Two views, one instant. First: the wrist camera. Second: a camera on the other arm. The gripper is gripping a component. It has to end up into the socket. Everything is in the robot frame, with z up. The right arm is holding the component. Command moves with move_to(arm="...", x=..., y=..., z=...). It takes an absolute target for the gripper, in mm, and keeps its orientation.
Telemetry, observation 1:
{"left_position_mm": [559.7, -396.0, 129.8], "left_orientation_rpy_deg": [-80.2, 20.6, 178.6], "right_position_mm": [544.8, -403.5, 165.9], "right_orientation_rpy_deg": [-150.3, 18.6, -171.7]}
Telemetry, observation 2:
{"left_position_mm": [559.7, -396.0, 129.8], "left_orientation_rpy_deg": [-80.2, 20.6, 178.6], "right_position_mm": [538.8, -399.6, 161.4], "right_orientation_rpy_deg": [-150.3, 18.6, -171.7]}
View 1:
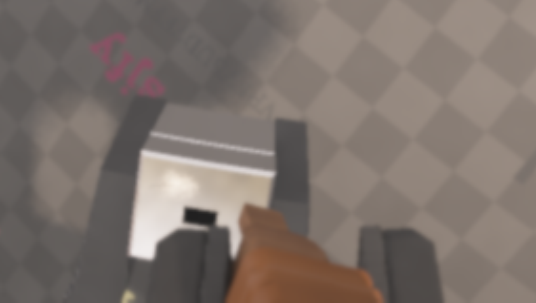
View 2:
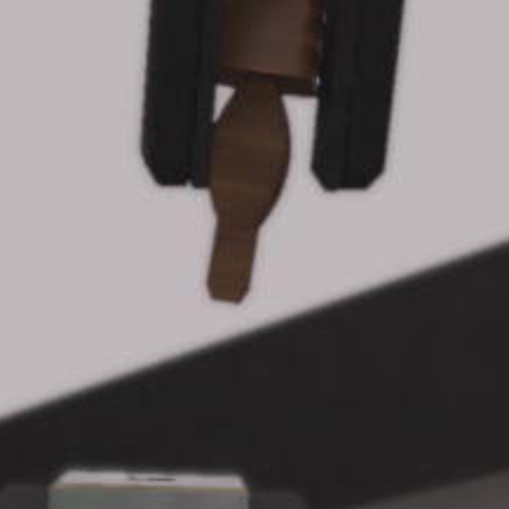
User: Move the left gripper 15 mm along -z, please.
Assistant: move_to(arm="left", x=559.7, y=-396.0, z=114.8)
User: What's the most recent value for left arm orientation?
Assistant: [-80.2, 20.6, 178.6]
